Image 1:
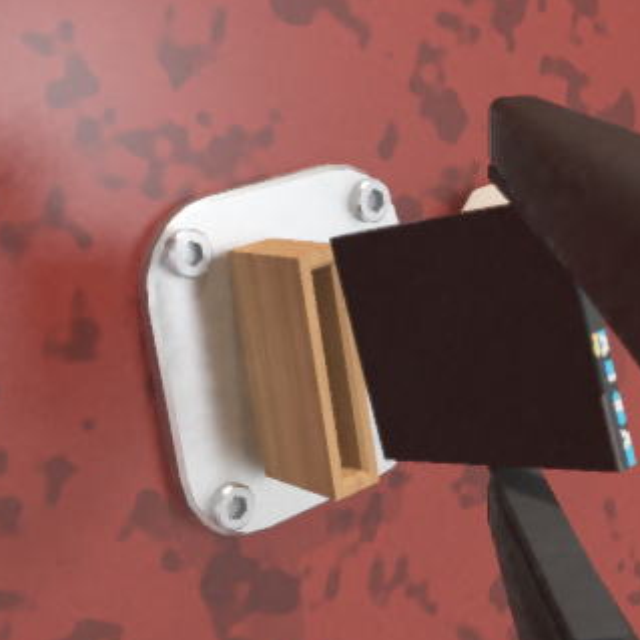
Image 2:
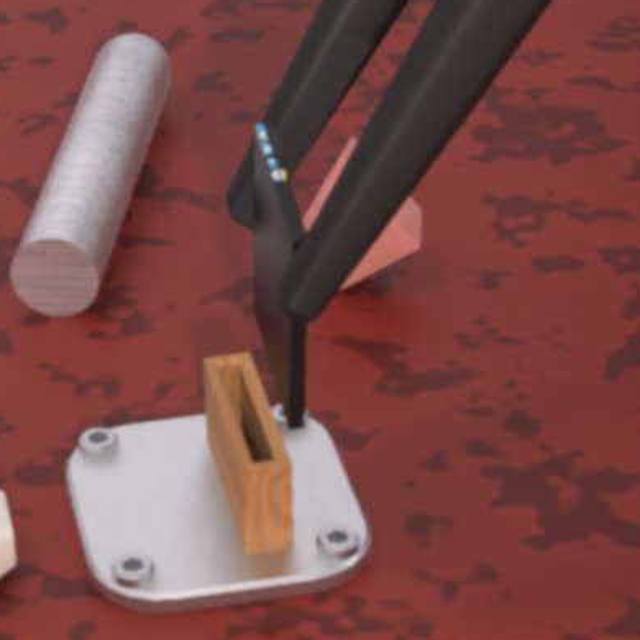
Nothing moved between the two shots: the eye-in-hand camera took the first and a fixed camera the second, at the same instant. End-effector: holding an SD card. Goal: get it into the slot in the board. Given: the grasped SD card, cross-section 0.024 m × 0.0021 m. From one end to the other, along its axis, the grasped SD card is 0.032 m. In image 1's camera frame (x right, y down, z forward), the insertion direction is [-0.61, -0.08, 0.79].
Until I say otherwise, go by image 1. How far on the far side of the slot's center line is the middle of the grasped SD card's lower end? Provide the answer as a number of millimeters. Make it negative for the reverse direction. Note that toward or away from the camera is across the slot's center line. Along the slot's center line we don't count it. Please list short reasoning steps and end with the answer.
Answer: Image 1: leading end at [363, 347], slot at [340, 373]
Image 2: leading end at [278, 369], slot at [246, 409]
Let g be the gap along the axis, d the offset away from image 1's camera, and s the offset downward in image 1
s ≈ -3.3 mm
In image 1 it looks 1.7 mm out along the axis: 0.65 g + 0.76 d + 0.01 s = 1.7
In image 2 it looks 4.5 mm across the axis (right is positive): -0.96 d + 0.27 s = 4.5
Solving: g = 9.2 mm, d = -5.6 mm
=> -5.6
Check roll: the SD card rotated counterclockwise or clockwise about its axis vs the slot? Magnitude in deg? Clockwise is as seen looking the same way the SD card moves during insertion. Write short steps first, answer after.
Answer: Across its leading end, its midline runs from [335, 235] to [390, 457]
Matched to the slot, that would run from [334, 236] to [391, 456]
So it's rolled about 1° clockwise
=> clockwise, 1°
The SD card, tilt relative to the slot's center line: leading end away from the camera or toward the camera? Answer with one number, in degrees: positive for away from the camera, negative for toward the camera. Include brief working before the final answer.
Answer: Leading end at [363, 347]
30 mm back along its center line: [579, 333]
If it were straight, that would be at [589, 390]
The difference has a component of 16.5 px toward the camera
At about 7.59 px/mm, that's 16.5 / 7.59 = 2.2 mm
Its tail end leans asin(2.2 / 30) = 4° that way, so its leading end points away from the camera
=> 4
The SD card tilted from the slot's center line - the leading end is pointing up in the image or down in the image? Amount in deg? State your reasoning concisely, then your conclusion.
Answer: Leading end at [363, 347]
30 mm back along its center line: [579, 333]
If it were straight, that would be at [589, 390]
The difference has a component of 53.5 px up in the image
At about 11.69 px/mm, that's 53.5 / 11.69 = 4.6 mm
Its tail end leans asin(4.6 / 30) = 9° that way, so its leading end points down in the image
=> down, 9°
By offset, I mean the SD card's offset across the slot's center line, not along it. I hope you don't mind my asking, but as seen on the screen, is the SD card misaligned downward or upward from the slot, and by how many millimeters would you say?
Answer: Upward, 3.3 mm
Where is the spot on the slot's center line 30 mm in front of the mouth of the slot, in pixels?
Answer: [542, 418]
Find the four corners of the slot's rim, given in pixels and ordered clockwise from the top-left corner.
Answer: [313, 270], [334, 264], [365, 471], [346, 480]
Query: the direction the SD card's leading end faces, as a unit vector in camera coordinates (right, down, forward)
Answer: [-0.57, 0.09, 0.81]
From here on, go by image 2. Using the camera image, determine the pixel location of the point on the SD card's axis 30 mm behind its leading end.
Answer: [280, 192]
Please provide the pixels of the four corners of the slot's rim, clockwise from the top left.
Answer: [218, 363], [238, 360], [275, 457], [253, 460]
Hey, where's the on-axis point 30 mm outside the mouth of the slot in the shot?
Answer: [239, 217]
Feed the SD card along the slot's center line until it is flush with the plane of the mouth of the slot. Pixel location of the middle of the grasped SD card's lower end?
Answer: [279, 427]
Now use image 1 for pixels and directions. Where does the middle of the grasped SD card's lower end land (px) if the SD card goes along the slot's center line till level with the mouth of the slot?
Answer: [308, 336]
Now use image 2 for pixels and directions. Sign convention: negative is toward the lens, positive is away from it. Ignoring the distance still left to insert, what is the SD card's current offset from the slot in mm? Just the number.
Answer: -4.7
